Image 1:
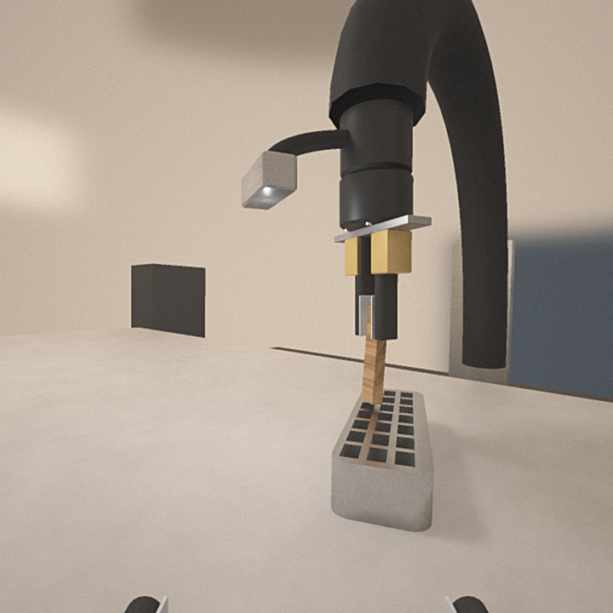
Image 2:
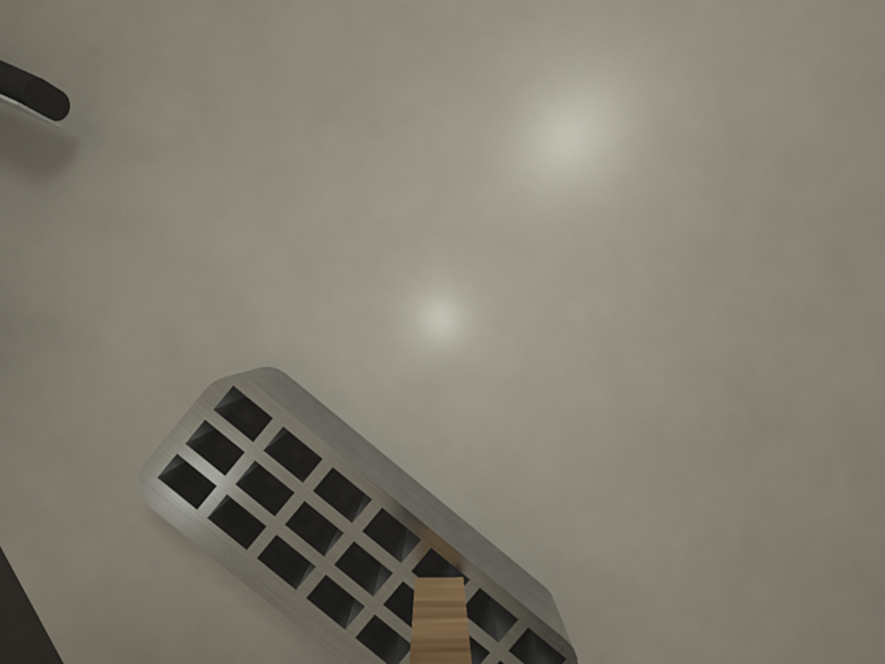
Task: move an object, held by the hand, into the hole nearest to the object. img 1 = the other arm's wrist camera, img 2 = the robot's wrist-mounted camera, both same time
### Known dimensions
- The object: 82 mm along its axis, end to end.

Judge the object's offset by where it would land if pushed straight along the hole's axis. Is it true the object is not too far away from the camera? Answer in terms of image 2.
No

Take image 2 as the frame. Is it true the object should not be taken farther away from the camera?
Yes

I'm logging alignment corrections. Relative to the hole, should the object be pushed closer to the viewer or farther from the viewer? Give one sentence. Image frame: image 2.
It should be pushed closer to the viewer.

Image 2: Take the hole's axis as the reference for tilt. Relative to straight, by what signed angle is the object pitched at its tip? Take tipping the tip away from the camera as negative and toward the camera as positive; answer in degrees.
+4°

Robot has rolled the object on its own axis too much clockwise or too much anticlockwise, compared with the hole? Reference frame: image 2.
anticlockwise

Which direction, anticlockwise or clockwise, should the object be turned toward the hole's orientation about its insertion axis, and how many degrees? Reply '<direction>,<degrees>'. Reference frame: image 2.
clockwise,40
